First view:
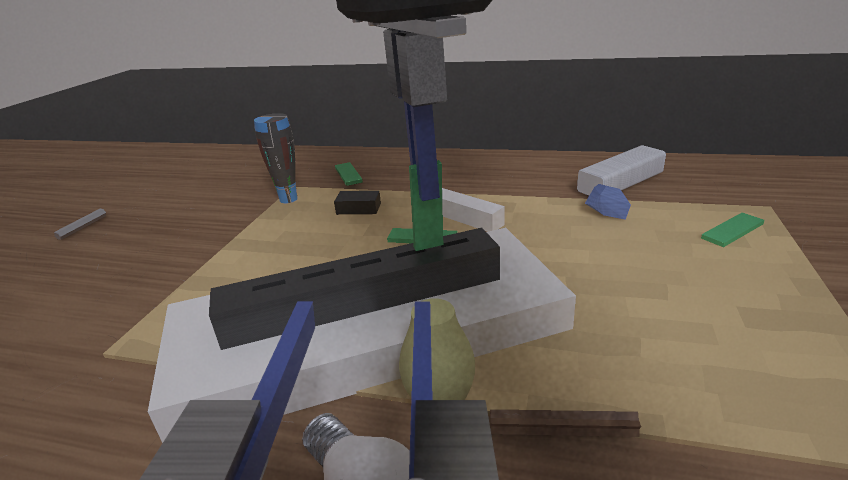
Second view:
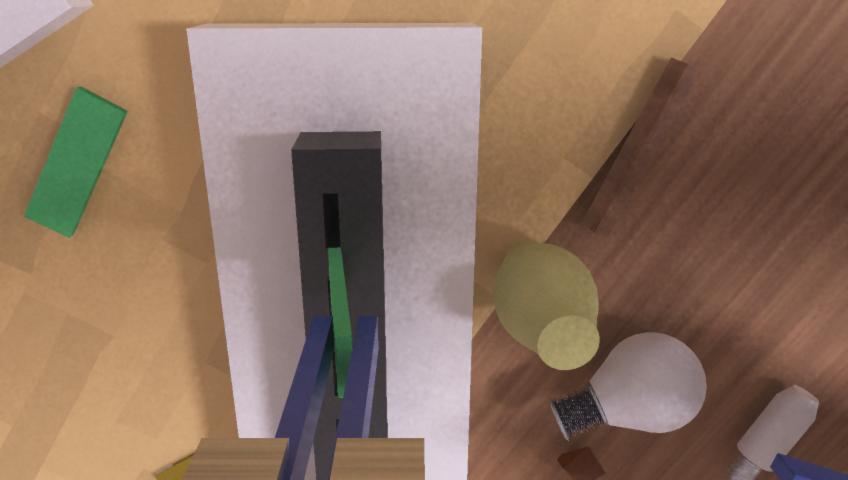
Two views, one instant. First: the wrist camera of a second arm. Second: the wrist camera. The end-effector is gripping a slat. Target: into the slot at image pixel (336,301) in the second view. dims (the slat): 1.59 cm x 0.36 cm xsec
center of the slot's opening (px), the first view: [411, 252]
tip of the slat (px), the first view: [428, 246]
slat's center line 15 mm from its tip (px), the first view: [427, 223]
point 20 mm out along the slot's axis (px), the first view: [407, 220]
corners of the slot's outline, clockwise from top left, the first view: [395, 254], [424, 247], [426, 251], [397, 257]
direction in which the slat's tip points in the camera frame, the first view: [0.04, 0.82, 0.58]
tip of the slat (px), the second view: [335, 272]
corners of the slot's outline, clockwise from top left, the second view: [327, 276], [342, 275], [344, 325], [330, 325]
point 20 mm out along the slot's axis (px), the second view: [331, 335]
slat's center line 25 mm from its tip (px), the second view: [339, 313]
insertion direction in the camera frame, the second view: [-0.06, -0.37, 0.93]
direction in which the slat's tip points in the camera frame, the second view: [-0.16, -0.37, 0.92]
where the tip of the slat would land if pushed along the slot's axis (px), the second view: [336, 270]
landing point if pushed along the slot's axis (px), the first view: [428, 249]
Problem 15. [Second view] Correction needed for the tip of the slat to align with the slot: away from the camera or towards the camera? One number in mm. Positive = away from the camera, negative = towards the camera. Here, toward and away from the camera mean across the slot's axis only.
10
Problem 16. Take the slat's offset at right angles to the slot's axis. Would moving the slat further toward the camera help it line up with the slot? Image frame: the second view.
No
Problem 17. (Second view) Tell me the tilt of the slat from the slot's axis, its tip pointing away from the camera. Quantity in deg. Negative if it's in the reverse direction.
1
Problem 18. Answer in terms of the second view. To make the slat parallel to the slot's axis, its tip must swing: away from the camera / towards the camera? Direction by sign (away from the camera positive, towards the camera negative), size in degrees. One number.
-1
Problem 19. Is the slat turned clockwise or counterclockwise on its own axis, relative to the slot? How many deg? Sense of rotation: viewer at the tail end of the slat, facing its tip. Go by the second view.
0°
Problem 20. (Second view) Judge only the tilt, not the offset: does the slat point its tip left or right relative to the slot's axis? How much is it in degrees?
6° left
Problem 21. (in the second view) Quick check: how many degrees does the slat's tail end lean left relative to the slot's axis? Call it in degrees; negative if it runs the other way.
-6
